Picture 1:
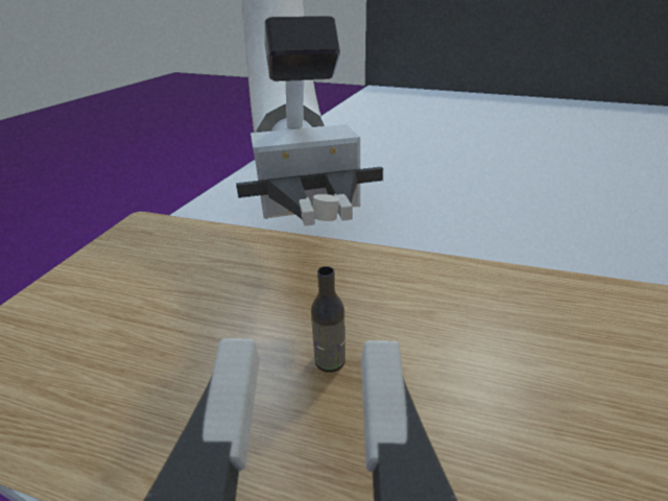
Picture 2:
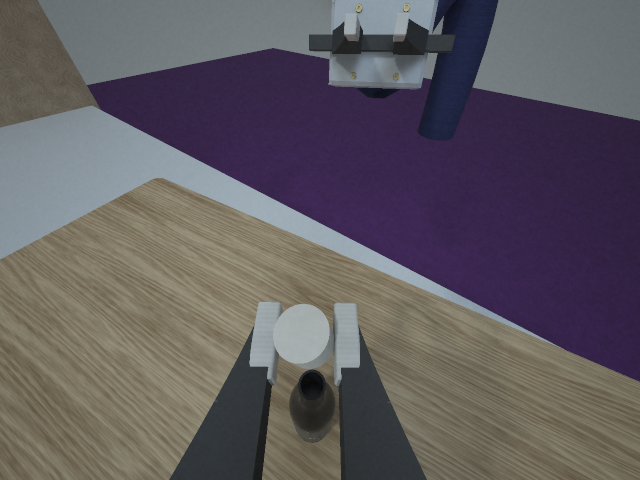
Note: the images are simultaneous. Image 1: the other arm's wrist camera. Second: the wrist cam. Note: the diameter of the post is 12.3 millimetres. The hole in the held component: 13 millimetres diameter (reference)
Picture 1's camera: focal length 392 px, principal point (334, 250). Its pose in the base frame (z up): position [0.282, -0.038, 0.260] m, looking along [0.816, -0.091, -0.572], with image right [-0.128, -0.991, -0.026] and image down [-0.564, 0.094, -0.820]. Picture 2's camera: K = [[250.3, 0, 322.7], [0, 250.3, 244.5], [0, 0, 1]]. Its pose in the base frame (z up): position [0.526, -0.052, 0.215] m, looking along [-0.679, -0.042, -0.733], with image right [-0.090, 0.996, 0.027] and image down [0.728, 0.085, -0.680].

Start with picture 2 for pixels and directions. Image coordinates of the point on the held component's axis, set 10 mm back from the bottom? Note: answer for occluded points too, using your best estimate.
(303, 334)

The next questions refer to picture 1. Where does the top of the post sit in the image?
(325, 271)

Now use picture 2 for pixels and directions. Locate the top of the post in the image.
(311, 384)

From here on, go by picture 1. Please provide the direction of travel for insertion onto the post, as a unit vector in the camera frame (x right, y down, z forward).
[0.03, 0.82, 0.57]

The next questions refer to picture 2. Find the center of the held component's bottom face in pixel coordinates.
(310, 341)

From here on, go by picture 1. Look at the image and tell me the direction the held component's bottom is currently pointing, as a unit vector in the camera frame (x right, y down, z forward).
[-0.11, 0.92, 0.37]

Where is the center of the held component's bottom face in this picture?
(324, 217)

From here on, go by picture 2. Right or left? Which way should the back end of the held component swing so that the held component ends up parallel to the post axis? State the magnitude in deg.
Right, 10.4°

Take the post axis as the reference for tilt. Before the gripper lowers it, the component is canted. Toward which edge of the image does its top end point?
Left

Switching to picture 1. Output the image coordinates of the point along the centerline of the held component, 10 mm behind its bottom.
(326, 202)

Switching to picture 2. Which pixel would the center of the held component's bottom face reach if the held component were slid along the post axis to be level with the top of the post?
(311, 380)

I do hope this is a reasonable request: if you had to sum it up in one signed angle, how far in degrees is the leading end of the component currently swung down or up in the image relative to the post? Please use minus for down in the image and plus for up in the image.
+10.8°

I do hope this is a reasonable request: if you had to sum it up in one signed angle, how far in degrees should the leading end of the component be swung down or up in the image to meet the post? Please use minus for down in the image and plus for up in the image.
-10.8°

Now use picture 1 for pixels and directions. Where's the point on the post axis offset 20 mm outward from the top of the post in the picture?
(324, 247)

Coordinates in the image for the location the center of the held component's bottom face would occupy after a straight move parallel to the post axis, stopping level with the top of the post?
(326, 272)

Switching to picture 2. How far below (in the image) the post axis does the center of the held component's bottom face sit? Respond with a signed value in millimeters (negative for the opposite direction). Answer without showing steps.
-1.6

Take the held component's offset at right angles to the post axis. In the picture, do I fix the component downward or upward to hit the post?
Fix it downward in the picture.
